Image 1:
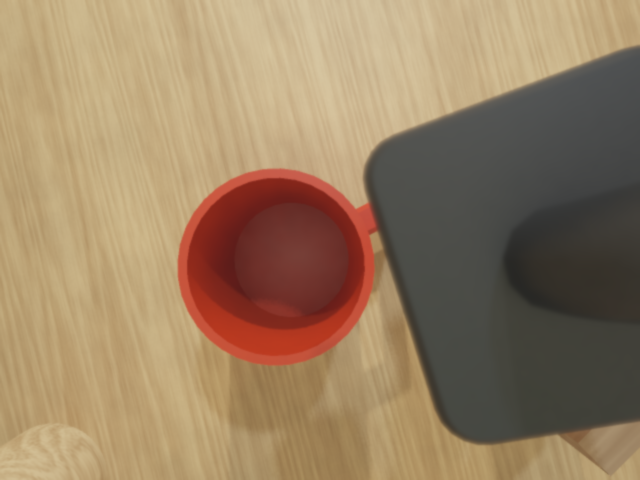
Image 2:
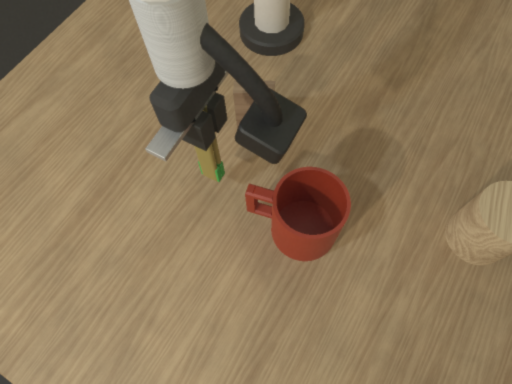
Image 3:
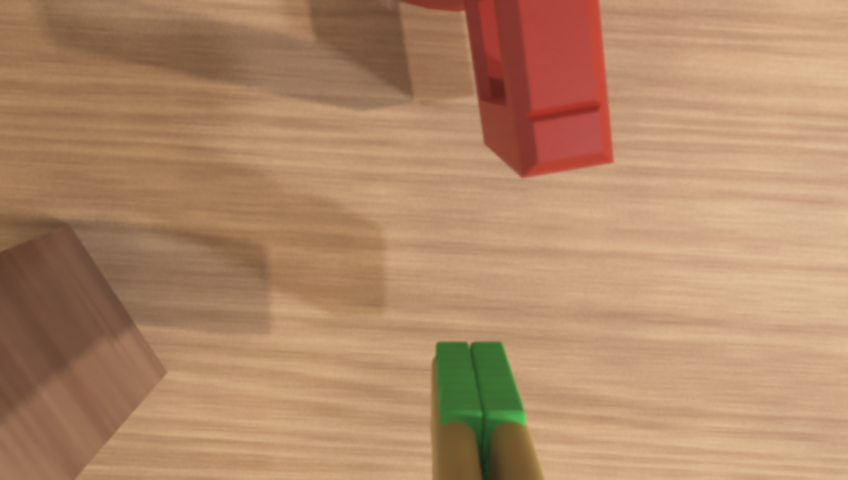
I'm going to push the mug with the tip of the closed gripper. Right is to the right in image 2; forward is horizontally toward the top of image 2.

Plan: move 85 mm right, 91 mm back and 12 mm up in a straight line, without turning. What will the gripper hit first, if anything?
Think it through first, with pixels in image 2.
Path of the gripper's tip: (213, 173) to (297, 252)
Height above the table: 38 mm to 51 mm
After 39 mm, a finger hits the mug at (249, 195).
Answer: The mug
